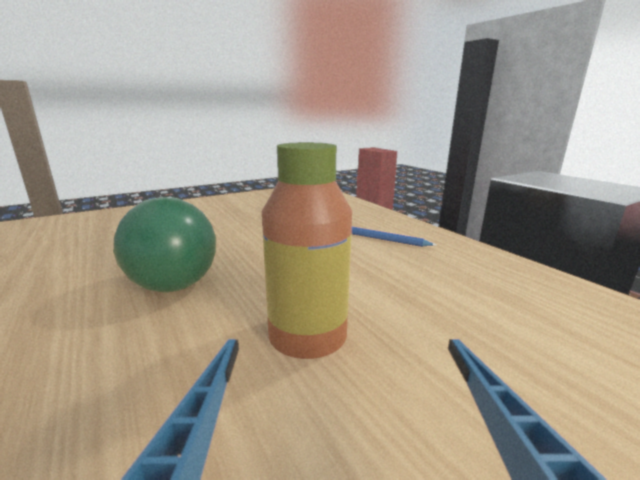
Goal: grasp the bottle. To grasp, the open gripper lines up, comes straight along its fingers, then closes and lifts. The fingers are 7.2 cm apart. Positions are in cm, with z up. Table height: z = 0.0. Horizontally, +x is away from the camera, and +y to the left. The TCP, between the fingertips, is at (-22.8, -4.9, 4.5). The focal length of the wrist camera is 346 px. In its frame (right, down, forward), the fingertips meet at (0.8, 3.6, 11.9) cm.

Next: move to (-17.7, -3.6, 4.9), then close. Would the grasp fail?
Yes.
